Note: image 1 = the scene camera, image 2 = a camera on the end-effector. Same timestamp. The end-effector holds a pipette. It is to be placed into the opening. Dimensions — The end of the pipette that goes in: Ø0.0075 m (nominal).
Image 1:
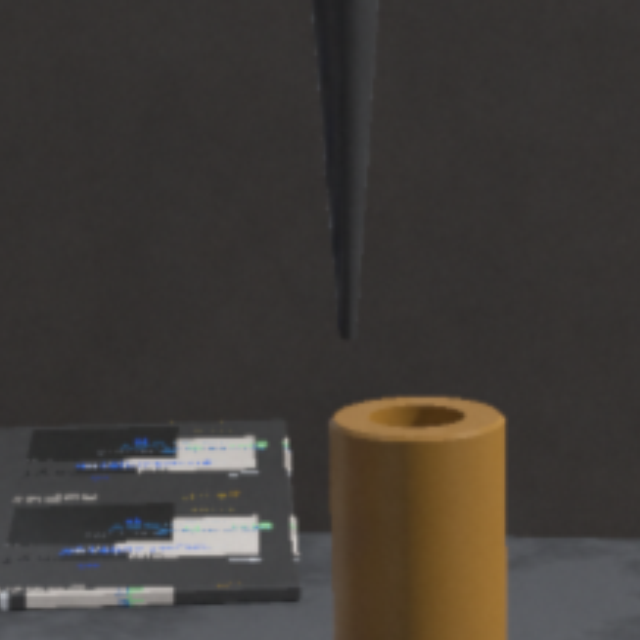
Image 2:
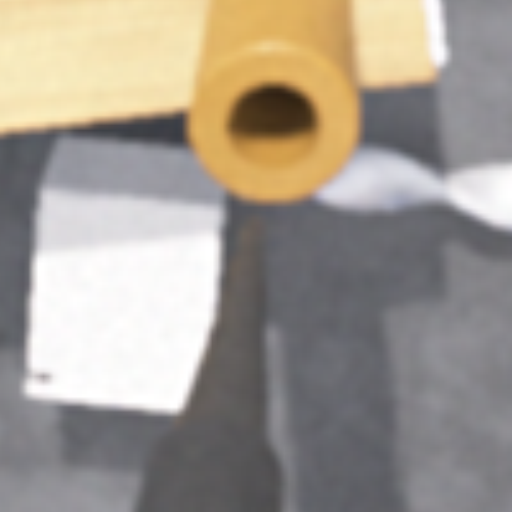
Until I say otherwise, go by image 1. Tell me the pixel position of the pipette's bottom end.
(347, 338)
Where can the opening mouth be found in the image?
(416, 416)
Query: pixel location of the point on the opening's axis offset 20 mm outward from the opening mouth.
(413, 189)
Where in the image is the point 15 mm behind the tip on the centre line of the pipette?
(346, 168)
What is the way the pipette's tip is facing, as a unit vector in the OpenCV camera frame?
[0.01, 0.99, 0.11]
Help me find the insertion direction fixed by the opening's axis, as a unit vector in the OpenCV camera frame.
[0.01, 0.99, 0.15]
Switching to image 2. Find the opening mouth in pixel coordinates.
(273, 126)
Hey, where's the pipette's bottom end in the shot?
(254, 222)
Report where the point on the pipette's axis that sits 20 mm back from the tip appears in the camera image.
(237, 330)
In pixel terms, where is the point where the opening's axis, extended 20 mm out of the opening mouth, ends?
(268, 220)
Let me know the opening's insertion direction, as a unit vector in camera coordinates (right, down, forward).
[0.00, -0.35, 0.94]
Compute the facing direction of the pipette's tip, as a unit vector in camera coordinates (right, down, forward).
[0.04, -0.36, 0.93]
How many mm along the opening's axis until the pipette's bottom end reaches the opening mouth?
6.3 mm
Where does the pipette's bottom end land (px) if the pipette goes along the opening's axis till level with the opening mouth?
(256, 193)
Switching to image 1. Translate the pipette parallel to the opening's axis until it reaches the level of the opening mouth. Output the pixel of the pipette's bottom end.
(348, 409)
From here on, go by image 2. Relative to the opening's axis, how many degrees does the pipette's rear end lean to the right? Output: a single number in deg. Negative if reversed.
-2
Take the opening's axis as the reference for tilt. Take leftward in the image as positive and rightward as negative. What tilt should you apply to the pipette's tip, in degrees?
2°
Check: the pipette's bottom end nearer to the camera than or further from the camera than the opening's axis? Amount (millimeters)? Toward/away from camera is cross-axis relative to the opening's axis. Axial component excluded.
6.6 mm further
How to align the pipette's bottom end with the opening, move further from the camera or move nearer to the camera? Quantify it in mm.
6.6 mm nearer
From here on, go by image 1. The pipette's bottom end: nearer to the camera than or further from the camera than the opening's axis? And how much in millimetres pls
3.1 mm further
